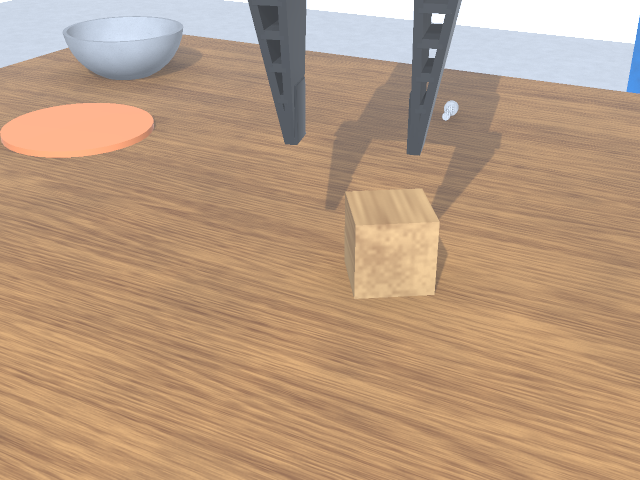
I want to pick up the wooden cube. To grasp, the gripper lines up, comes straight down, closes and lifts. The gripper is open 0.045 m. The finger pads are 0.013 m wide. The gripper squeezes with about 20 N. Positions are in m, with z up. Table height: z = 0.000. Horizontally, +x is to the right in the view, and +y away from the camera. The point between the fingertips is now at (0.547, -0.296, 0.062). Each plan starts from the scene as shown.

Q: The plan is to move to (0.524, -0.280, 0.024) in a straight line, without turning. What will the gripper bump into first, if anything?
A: The wooden cube

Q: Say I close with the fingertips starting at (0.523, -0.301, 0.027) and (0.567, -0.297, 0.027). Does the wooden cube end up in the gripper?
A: No.

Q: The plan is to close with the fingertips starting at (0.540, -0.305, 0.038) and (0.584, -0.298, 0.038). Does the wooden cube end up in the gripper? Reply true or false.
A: false

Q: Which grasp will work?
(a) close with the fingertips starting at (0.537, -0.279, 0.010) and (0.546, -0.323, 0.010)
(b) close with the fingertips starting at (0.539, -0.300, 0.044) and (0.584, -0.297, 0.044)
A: (a)

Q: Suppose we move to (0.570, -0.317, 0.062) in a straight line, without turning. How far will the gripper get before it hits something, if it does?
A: All the way

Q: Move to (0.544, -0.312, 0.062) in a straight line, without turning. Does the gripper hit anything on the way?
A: No

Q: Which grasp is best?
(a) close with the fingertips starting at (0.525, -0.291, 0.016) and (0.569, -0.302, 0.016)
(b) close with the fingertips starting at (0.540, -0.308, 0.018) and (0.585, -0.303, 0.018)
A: (b)

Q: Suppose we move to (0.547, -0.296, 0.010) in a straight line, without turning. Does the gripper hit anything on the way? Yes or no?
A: Yes

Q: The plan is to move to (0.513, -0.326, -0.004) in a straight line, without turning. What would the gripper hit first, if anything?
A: The wooden cube
